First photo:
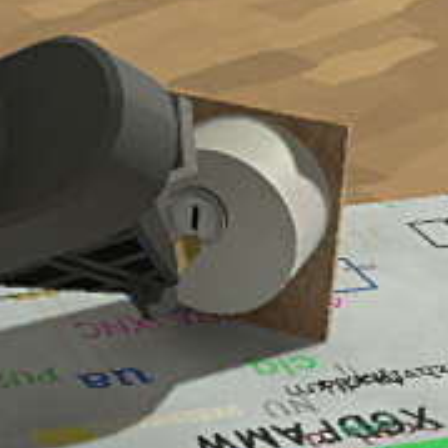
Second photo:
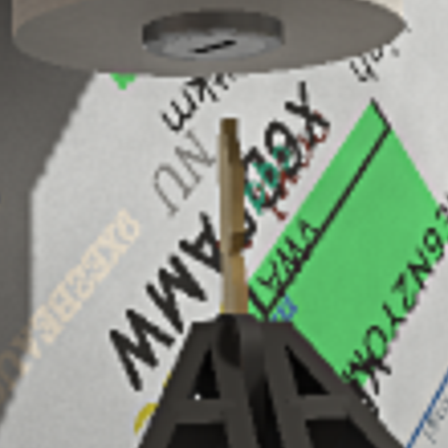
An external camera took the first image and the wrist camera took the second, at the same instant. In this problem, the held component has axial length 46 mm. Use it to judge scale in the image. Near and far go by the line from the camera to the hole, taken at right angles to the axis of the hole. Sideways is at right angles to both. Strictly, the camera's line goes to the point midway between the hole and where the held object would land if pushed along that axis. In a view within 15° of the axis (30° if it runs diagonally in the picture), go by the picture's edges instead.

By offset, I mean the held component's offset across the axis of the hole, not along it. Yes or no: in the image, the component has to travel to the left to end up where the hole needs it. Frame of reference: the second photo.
Yes
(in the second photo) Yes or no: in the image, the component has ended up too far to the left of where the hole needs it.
No
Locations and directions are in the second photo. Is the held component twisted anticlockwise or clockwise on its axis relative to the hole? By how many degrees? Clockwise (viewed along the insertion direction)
Anticlockwise, 31°
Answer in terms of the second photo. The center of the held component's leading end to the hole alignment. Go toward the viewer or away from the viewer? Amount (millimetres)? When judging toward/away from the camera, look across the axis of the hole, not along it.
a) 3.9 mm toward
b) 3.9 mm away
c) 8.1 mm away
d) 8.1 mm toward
a
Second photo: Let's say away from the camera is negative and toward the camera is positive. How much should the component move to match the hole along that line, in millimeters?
+3.9 mm
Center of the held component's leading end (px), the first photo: (196, 236)
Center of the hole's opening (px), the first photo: (195, 217)
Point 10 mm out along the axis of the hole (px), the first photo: (183, 230)
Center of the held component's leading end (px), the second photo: (229, 119)
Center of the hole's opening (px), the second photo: (213, 47)
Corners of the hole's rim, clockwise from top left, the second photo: (188, 51), (228, 40), (240, 42), (200, 53)
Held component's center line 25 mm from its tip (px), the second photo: (234, 305)
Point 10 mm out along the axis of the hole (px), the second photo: (216, 121)
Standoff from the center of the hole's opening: 9.2 mm
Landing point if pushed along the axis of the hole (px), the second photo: (226, 52)
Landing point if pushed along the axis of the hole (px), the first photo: (207, 225)
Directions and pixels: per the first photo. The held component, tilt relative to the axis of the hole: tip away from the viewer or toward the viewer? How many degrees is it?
Away, 1°
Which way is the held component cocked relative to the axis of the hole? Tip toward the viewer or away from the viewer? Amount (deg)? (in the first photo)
Away, 1°
